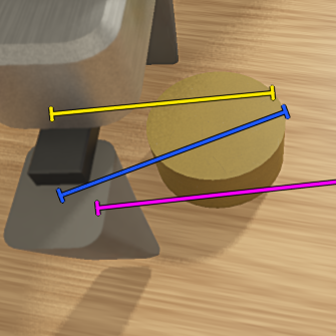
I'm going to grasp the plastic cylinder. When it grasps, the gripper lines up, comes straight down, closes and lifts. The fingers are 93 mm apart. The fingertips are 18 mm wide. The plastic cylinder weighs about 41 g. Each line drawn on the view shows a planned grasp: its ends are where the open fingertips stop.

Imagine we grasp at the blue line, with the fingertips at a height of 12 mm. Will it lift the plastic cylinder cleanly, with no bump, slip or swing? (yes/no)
yes
